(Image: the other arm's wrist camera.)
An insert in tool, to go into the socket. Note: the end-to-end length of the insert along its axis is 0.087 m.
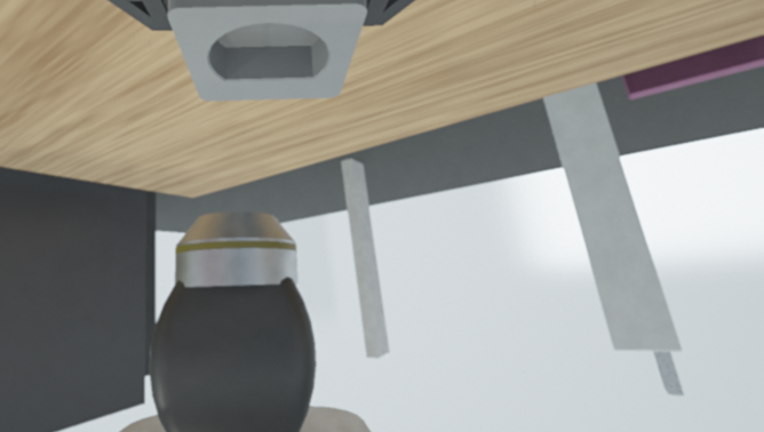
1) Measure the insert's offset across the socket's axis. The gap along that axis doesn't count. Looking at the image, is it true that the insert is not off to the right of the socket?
Yes
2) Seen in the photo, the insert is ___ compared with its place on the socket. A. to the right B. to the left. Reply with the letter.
B
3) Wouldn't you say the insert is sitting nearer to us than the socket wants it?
No
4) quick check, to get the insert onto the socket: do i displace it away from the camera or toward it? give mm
toward the camera, 4 mm
